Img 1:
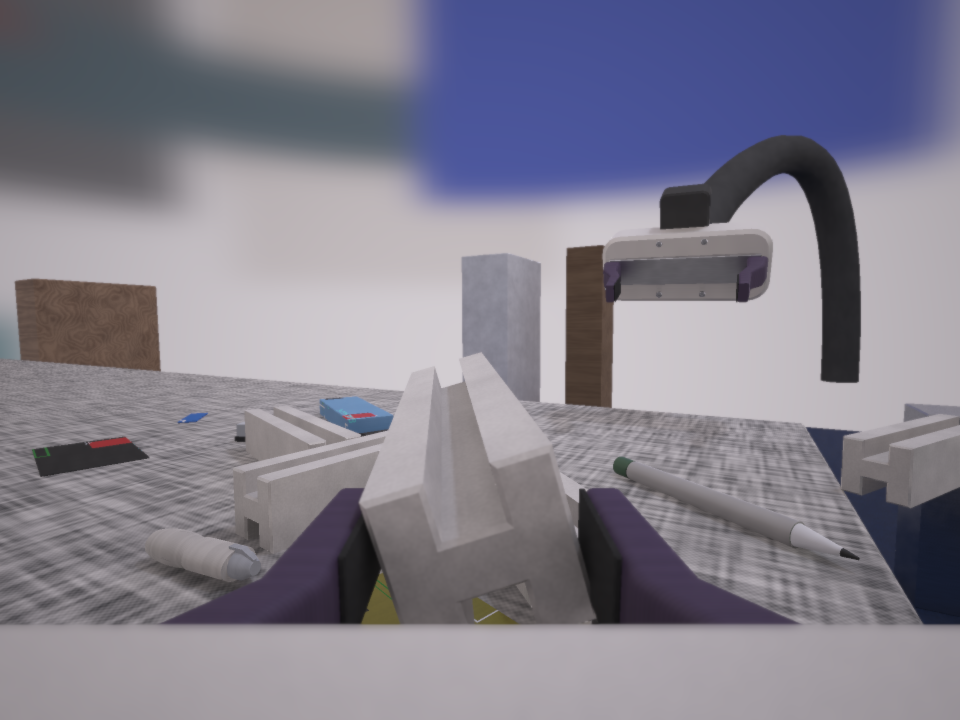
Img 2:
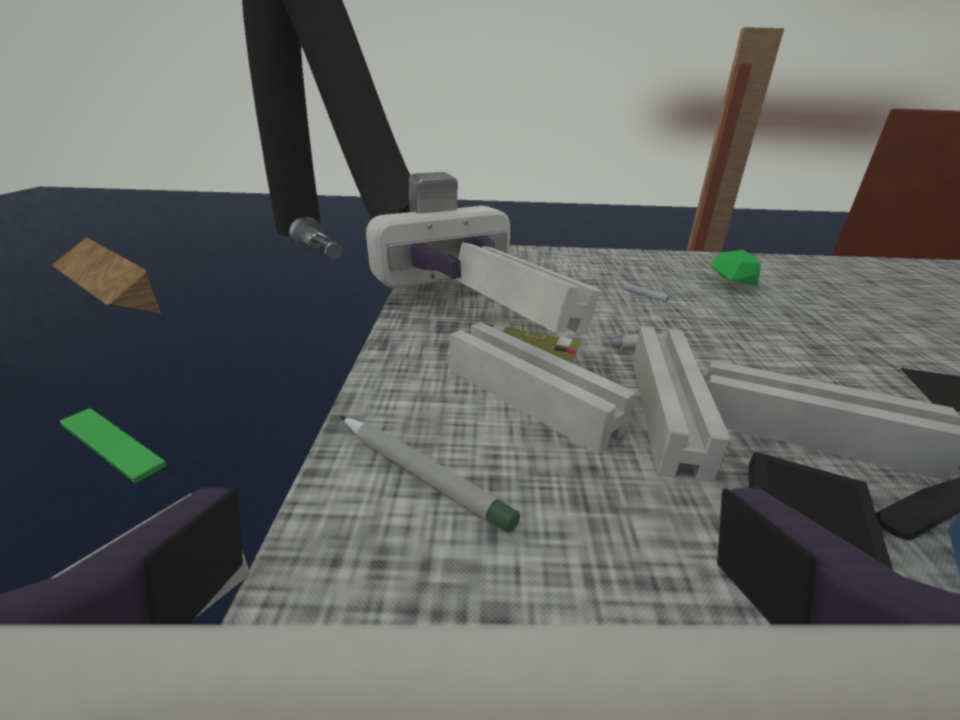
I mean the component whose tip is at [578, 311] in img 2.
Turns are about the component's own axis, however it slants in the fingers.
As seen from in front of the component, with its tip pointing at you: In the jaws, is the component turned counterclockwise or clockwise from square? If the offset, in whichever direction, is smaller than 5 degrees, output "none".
clockwise

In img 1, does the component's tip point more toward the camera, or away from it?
away

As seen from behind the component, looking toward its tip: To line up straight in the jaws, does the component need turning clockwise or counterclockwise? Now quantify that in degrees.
16 degrees clockwise

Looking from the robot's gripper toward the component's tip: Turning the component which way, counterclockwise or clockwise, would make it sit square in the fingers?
clockwise
